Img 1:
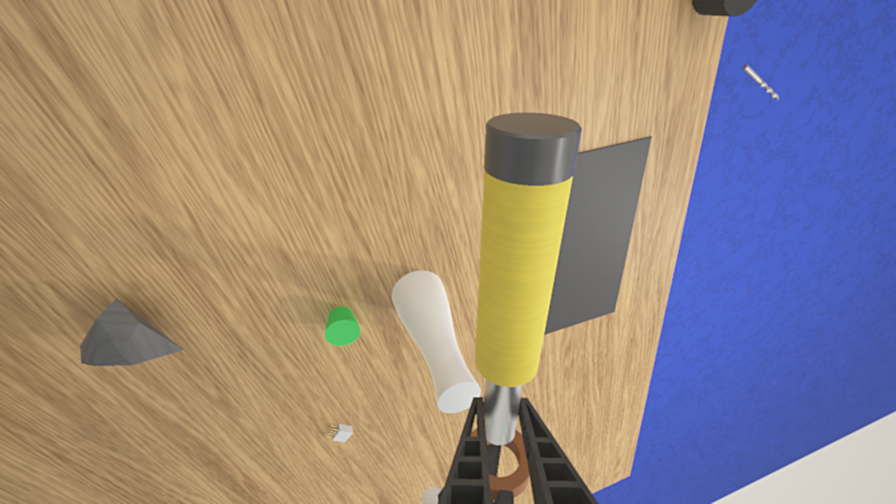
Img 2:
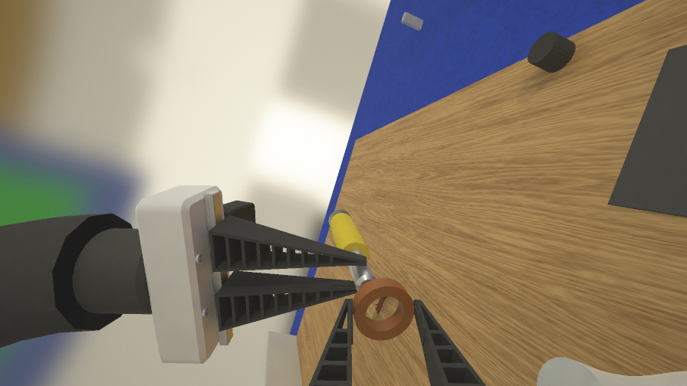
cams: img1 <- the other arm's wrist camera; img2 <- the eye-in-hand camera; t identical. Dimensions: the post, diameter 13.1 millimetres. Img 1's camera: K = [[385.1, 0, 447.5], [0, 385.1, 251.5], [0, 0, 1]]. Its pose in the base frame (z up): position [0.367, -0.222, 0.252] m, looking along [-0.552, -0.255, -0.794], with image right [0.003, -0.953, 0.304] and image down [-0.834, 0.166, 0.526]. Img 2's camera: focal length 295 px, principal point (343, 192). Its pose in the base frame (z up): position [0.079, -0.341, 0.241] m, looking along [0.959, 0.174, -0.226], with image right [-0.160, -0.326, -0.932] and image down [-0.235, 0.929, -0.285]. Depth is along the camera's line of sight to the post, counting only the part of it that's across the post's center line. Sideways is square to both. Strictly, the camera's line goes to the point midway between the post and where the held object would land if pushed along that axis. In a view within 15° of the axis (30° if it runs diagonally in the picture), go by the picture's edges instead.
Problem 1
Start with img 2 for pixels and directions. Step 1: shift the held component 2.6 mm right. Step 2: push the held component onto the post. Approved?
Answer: Not yet. That move goes the wrong way. Move the held component 2.6 mm left. Then slide it straight on.
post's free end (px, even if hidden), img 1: (497, 432)
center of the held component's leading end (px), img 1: (497, 454)
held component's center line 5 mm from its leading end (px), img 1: (497, 460)
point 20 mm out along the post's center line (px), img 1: (494, 460)
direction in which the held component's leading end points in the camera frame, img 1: [0.00, -0.84, -0.54]
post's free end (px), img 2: (367, 286)
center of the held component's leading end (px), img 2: (380, 304)
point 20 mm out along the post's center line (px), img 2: (376, 308)
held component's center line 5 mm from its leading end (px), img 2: (383, 310)
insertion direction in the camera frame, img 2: [-0.15, -0.23, 0.96]
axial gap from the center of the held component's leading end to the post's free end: 19.2 mm
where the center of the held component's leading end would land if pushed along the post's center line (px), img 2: (371, 284)
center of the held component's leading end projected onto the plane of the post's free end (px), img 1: (501, 427)
